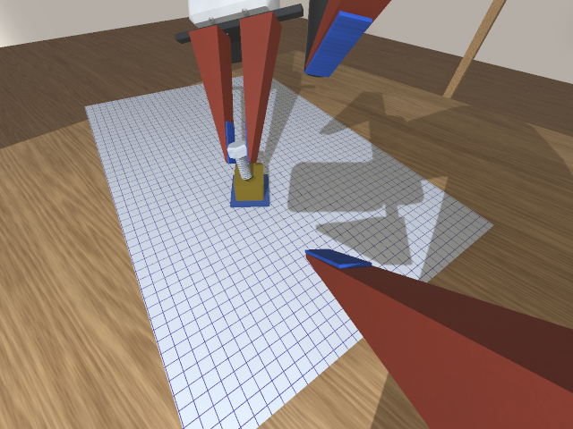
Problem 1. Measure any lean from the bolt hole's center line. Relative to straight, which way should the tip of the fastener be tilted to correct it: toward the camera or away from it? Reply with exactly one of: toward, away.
away
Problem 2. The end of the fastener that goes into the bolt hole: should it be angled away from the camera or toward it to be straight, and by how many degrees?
Away from the camera, 13°
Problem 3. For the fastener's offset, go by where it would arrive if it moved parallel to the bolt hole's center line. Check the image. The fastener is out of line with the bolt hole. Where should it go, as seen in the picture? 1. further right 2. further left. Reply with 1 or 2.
1
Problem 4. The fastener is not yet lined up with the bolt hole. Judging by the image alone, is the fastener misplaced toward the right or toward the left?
Toward the left
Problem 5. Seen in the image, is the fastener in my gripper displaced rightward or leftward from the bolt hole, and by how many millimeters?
Leftward, 3 mm
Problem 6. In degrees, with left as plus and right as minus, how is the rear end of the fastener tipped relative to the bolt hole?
+11°
